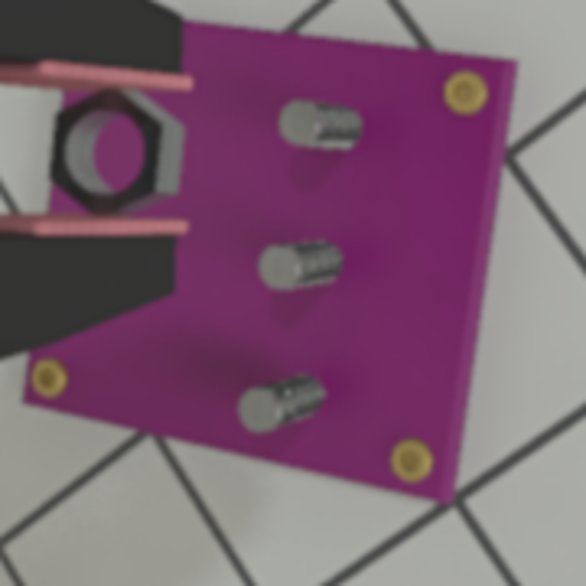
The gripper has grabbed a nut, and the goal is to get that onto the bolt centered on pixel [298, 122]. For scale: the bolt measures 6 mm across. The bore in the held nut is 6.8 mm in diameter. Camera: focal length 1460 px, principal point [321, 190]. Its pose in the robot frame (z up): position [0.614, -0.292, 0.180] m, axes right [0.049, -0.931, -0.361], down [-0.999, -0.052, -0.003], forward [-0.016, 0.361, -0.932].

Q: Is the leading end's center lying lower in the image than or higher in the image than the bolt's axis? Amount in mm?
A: 4.8 mm lower
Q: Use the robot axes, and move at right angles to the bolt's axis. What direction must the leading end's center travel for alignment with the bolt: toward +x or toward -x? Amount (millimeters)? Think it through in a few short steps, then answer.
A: Move toward the bottom of the picture ≈ -4.8 mm, along [-1.00, 0.05, 0.00]
Move further from the camera ≈ 12.6 mm, along [0.05, 1.00, 0.00]
x: -4.8 × -1.0 + 12.6 × 0.05 = 5.4 mm
Answer: 5.4 mm +x
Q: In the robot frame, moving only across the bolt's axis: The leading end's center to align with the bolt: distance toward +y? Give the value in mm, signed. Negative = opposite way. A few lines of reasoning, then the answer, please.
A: Move toward the bottom of the picture ≈ -4.8 mm, along [-1.00, 0.05, 0.00]
Move further from the camera ≈ 12.6 mm, along [0.05, 1.00, 0.00]
y: -4.8 × 0.05 + 12.6 × 1.0 = 12.4 mm
Answer: +12.4
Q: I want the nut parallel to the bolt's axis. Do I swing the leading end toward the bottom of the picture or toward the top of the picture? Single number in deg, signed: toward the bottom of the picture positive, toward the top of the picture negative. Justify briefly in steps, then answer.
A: Leading end at [129, 154]
10 mm back along its center line: [79, 149]
If it were straight, that would be at [67, 150]
The difference has a component of 2.2 px toward the top of the picture
At about 12.78 px/mm, that's 2.2 / 12.78 = 0.2 mm
Its rear end leans asin(0.2 / 10) = 1° that way, so its leading end points toward the bottom of the picture
Answer: -1
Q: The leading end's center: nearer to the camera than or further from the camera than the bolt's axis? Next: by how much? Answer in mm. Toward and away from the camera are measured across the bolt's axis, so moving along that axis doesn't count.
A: 12.6 mm nearer
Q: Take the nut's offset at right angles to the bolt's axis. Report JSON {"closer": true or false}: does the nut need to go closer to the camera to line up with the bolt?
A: {"closer": false}
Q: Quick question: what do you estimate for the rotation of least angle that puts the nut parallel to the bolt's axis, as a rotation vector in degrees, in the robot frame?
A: [-6, -1, 0]
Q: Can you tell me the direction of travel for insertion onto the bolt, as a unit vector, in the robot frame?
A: [0.00, 0.00, -1.00]
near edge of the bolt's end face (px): [319, 124]
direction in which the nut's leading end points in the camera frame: [0.27, 0.01, 0.96]
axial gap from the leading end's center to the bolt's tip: 67.9 mm
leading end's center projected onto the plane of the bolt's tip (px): [386, 168]
